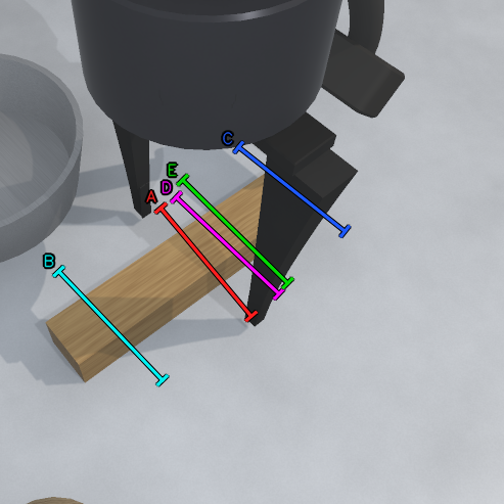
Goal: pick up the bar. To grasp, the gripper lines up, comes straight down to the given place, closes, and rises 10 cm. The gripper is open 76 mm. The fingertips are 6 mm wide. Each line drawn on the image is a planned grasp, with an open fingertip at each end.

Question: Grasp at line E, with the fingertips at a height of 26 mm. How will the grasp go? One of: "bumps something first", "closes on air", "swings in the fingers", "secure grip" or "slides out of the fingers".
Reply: closes on air
